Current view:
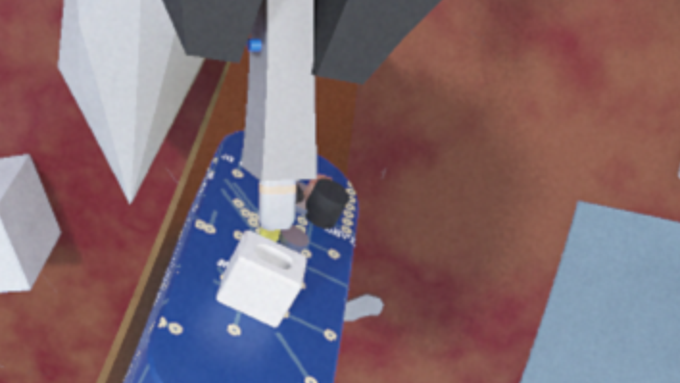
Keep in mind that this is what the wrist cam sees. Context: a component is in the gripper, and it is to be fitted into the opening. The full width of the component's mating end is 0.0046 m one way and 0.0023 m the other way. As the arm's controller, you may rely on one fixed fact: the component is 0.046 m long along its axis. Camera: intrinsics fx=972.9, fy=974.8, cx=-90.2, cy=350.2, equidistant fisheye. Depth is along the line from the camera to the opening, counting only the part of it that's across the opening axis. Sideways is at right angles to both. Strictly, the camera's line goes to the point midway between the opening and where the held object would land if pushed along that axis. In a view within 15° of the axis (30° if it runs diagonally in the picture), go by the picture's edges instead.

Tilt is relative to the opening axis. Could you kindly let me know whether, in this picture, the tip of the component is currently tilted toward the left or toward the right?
The tip is tilted toward the right.
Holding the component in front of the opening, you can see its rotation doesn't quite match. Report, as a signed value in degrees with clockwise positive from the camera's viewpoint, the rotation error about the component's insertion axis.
-26.3 degrees
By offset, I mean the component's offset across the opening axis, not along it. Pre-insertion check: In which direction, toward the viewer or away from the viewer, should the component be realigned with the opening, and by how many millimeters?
Away from the viewer, 4.8 mm
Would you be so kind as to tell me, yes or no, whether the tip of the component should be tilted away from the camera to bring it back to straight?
Yes
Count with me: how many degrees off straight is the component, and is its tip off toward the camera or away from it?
13.9 degrees, toward the camera.
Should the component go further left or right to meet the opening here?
right
